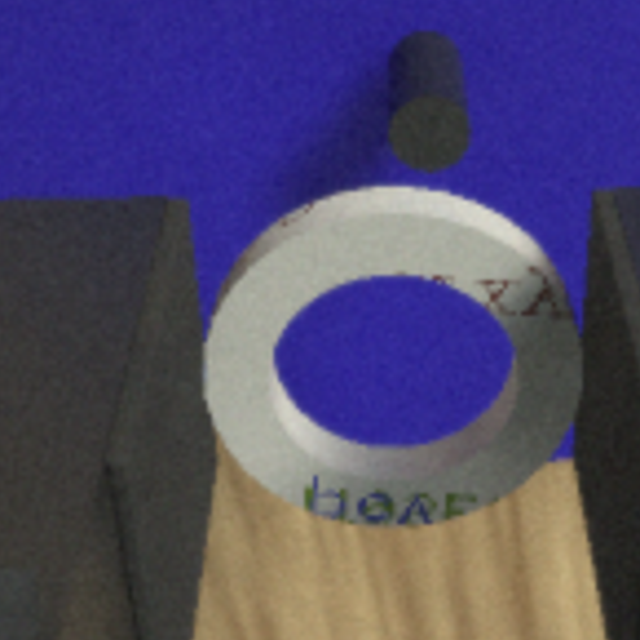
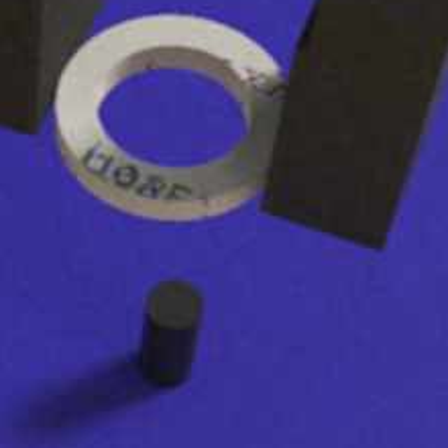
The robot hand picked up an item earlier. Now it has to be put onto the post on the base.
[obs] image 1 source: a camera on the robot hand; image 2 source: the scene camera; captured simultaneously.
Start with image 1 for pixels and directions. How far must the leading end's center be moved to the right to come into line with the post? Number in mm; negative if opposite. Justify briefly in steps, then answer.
Leading end at (393, 351), post at (430, 134)
Gap along the axis ≈ 36.2 mm
Pushed straight on, it lands at (389, 136)
Its miss has a component of 41.0 px to the left
Scale that way ≈ 10.59 px/mm
Offset = 41.0 / 10.59 = 3.9 mm
=> 3.9
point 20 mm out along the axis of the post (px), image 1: (437, 240)
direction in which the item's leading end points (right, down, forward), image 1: [-0.02, -0.60, 0.80]
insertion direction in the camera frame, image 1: [-0.02, -0.60, 0.80]
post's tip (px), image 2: (175, 303)
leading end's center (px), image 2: (170, 127)
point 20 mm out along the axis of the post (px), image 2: (189, 216)
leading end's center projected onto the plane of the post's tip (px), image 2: (147, 294)
